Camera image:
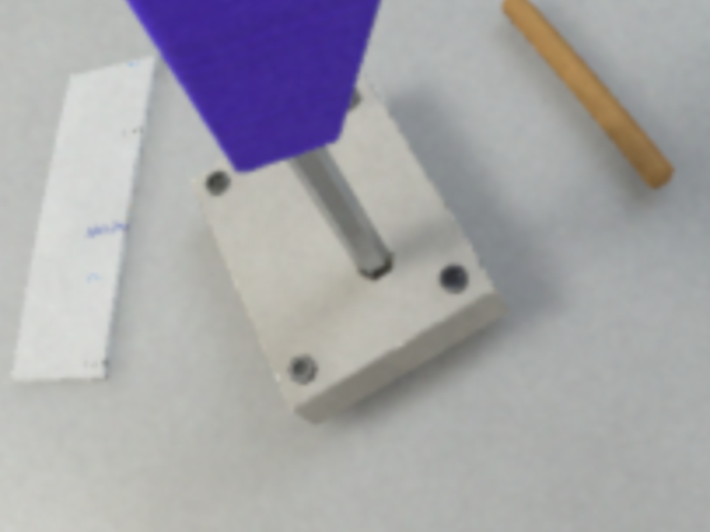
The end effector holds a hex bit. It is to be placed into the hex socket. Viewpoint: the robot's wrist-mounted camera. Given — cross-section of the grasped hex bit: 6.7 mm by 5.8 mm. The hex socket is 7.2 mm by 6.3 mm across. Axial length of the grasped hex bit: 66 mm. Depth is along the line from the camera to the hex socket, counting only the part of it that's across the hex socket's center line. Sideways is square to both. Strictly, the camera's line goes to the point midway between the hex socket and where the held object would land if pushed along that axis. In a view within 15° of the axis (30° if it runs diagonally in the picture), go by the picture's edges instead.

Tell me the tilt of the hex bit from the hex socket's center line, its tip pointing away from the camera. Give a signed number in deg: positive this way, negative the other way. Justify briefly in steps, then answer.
Tip at (372, 258)
20 mm back along its center line: (328, 189)
If it were straight, that would be at (330, 212)
The difference has a component of 20.6 px away from the camera
At about 4.96 px/mm, that's 20.6 / 4.96 = 4.2 mm
Its rear end leans asin(4.2 / 20) = 12° that way, so its tip points toward the camera
=> -12

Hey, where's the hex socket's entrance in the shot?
(375, 262)

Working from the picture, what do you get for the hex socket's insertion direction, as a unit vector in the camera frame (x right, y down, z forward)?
[0.34, 0.24, 0.91]

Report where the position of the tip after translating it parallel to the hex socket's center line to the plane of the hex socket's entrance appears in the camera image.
(375, 262)
